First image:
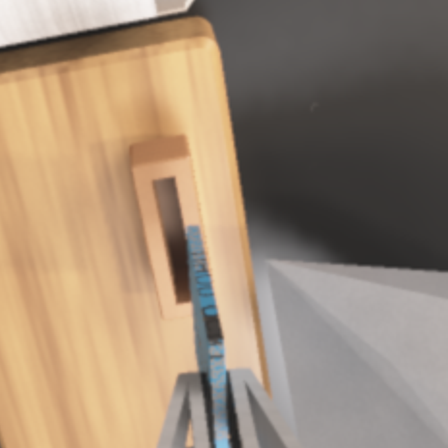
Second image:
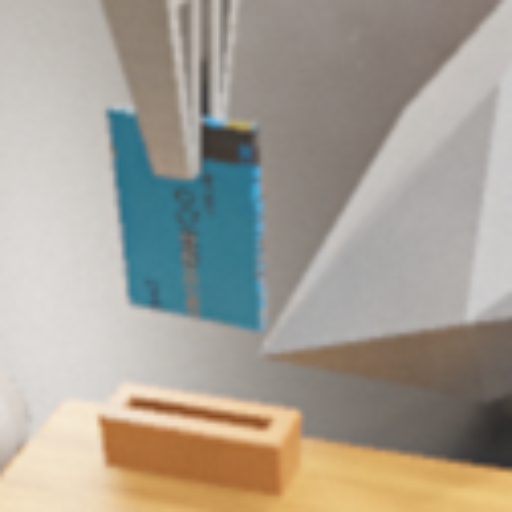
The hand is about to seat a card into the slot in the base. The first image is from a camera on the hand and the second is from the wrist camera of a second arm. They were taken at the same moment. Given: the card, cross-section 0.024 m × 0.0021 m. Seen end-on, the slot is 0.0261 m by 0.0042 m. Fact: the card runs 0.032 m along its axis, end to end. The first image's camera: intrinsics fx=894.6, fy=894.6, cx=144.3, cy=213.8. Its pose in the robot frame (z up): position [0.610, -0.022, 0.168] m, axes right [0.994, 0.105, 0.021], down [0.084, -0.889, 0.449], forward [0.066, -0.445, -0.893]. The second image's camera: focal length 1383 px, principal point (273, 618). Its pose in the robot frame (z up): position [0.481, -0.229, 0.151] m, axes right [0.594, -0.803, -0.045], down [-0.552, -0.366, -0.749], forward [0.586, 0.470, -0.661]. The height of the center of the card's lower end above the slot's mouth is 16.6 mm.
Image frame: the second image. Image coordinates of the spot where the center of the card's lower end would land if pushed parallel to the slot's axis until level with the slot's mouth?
(204, 404)
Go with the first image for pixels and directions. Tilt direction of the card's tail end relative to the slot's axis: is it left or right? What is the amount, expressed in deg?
right, 1°
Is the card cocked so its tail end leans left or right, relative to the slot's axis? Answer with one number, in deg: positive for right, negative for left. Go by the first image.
1
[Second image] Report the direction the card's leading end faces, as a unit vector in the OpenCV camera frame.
[0.04, 0.76, 0.64]
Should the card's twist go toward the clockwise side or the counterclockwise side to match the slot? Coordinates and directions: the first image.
counterclockwise
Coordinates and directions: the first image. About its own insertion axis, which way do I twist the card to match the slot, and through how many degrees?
Counterclockwise, through 6 degrees.
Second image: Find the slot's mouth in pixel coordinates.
(197, 412)
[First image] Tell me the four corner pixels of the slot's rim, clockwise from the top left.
(151, 180), (175, 176), (198, 301), (176, 304)
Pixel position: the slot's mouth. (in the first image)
(175, 242)
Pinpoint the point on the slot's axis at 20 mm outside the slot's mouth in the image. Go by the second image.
(187, 304)
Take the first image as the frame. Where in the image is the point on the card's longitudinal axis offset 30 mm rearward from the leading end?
(218, 405)
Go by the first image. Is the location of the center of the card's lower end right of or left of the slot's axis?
right
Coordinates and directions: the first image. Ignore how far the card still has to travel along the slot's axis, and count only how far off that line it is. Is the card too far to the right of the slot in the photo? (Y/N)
Y
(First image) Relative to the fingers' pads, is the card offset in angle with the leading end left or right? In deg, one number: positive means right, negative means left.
-1
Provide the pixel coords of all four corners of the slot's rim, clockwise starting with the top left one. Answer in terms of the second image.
(131, 394), (275, 418), (266, 431), (120, 407)
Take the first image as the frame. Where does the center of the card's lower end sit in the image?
(196, 289)
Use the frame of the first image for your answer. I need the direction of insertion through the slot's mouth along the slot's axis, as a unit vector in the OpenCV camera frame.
[-0.02, -0.45, 0.89]
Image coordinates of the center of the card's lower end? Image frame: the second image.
(196, 316)
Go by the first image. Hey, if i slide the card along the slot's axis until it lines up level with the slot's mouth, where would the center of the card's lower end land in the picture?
(190, 241)
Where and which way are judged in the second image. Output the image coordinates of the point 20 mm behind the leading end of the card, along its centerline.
(186, 195)
